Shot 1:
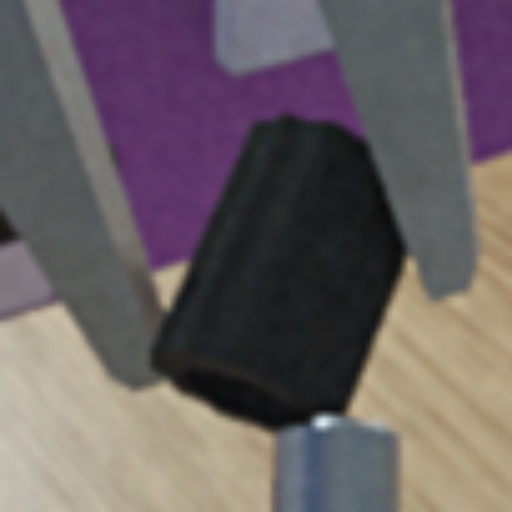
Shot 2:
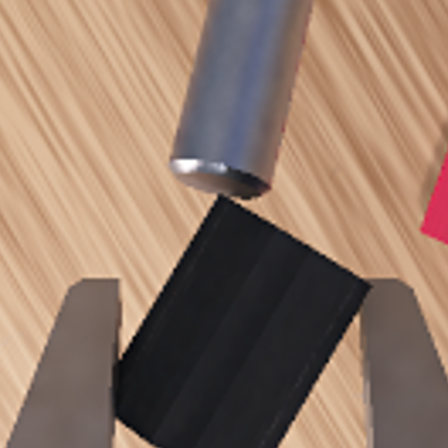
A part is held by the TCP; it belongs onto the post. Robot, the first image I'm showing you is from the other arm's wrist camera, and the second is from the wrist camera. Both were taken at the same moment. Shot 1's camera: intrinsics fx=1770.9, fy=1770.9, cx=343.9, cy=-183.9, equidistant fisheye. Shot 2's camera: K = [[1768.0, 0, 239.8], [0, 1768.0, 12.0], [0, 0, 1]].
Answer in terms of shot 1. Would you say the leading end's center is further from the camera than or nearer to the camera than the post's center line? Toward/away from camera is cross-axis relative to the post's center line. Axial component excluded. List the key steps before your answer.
Shot 1: leading end at (241, 397), post at (337, 428)
Shot 2: leading end at (295, 239), post at (217, 185)
Let g be the gap along the axis, d the offset away from shot 1's camera, and s the offset to the right in shot 1
s ≈ -6.5 mm
In shot 1 it looks 2.0 mm out along the axis: 0.98 g - 0.21 d - 0.01 s = 2.0
In shot 2 it looks 2.7 mm out along the axis: 0.97 g + 0.21 d + 0.09 s = 2.7
Solving: g = 2.7 mm, d = 3.3 mm
Answer: Further
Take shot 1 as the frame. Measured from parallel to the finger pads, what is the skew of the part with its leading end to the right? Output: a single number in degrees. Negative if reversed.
-31
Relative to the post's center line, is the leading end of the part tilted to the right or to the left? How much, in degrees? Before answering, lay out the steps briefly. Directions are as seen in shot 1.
Leading end at (241, 397)
10 mm back along its center line: (295, 272)
If it were straight, that would be at (245, 260)
The difference has a component of 50.1 px to the right
At about 14.23 px/mm, that's 50.1 / 14.23 = 3.5 mm
Its rear end leans asin(3.5 / 10) = 20° that way, so its leading end points to the left
Answer: Left, 20°
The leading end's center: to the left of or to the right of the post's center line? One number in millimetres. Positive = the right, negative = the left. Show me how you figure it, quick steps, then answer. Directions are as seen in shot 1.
Leading end at (241, 397), post at (337, 428)
Gap along the axis ≈ 2.7 mm
Pushed straight on, it lands at (241, 435)
Its miss has a component of 96.5 px to the left
Scale that way ≈ 14.95 px/mm
Offset = 96.5 / 14.95 = 6.5 mm
Answer: -6.5
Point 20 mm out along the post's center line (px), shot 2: (157, 433)
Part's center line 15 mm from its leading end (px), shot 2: (198, 403)
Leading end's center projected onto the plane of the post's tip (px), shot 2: (303, 207)
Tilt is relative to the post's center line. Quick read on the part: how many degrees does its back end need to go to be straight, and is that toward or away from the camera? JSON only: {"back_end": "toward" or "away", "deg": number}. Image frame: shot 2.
{"back_end": "toward", "deg": 11}
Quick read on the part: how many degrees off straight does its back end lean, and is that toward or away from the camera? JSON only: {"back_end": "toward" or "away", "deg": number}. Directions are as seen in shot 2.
{"back_end": "away", "deg": 11}
